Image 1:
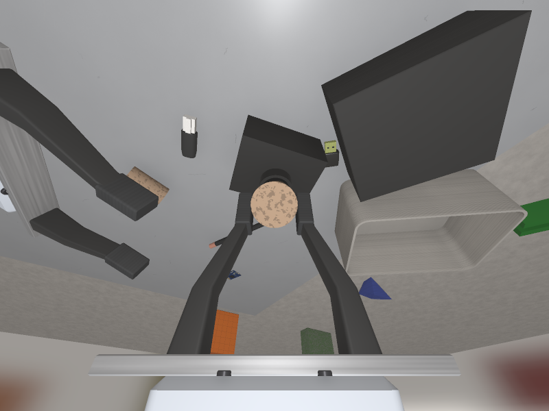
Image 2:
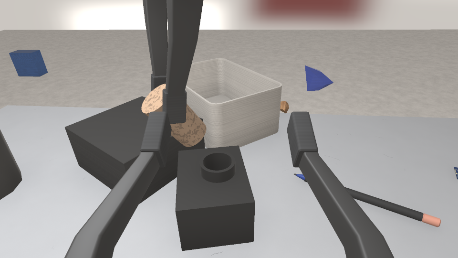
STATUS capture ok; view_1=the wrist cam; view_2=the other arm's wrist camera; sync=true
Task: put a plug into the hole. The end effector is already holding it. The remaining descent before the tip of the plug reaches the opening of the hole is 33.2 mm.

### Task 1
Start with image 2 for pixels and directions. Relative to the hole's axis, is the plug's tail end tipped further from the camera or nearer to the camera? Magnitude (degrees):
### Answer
Nearer, 14.6°
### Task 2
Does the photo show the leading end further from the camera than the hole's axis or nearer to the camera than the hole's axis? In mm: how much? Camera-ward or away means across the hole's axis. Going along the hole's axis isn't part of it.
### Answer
Nearer, 5.9 mm
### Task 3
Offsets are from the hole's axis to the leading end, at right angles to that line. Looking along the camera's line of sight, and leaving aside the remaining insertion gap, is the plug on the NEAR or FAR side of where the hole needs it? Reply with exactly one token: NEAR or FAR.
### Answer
NEAR
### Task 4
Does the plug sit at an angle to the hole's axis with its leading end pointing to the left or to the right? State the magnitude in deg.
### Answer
Right, 30.7°
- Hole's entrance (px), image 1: [275, 188]
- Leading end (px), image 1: [276, 196]
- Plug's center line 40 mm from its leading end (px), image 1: [274, 203]
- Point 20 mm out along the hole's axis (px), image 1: [275, 202]
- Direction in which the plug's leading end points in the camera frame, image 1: [0.04, -0.16, 0.99]
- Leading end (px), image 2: [193, 134]
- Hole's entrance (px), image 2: [217, 161]
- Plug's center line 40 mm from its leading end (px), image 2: [160, 102]
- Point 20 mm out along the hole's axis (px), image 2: [216, 142]
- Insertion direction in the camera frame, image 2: [0.02, 0.86, 0.50]
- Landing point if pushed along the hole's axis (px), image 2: [197, 167]
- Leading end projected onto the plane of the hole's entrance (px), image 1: [276, 172]
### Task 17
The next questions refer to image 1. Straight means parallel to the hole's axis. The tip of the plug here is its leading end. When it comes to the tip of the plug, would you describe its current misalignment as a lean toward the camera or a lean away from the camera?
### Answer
Away
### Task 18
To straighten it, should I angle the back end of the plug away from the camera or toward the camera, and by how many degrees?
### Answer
Away from the camera, 33.7 degrees
